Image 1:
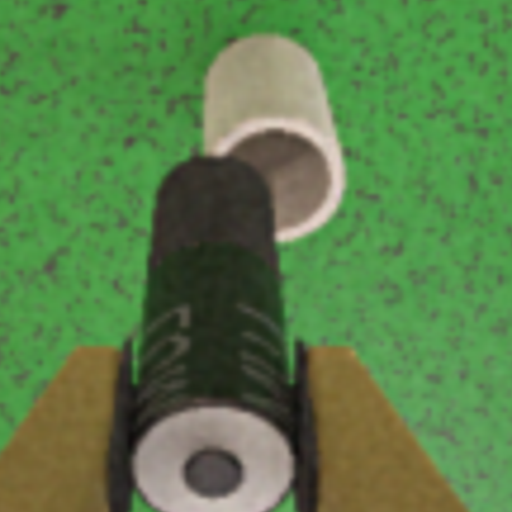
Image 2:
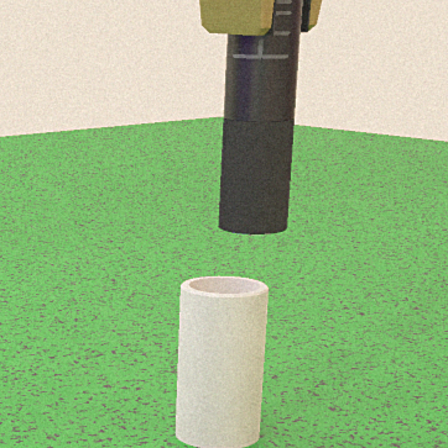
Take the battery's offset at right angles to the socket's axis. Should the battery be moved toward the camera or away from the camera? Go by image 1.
away from the camera

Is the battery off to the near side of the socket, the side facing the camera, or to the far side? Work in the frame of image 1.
near

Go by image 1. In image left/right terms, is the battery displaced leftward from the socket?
Yes

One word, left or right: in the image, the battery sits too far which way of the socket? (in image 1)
left

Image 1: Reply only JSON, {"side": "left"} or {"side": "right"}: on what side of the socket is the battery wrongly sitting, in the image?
{"side": "left"}
